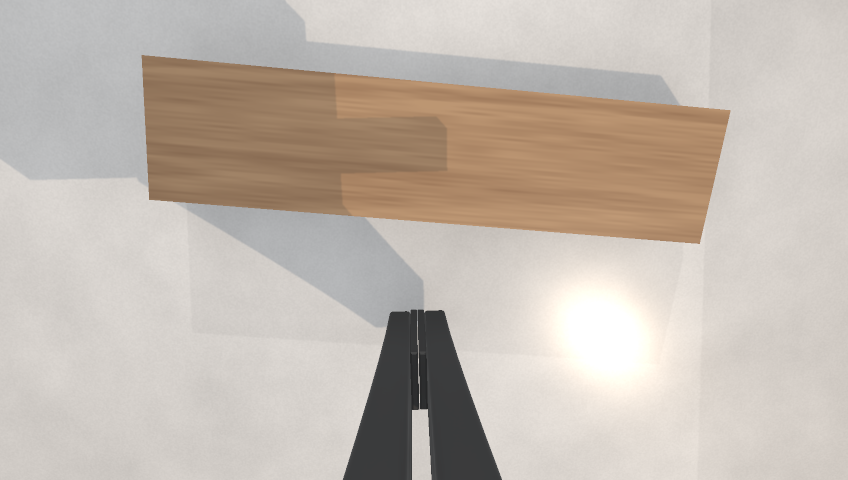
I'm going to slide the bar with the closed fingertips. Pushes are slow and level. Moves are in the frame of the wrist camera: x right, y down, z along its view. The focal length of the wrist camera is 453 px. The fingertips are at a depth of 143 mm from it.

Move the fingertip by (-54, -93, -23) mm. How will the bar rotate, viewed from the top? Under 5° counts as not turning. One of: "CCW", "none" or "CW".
CW

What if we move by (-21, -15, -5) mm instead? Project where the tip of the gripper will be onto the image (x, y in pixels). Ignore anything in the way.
(350, 289)

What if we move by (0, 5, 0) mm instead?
(417, 350)
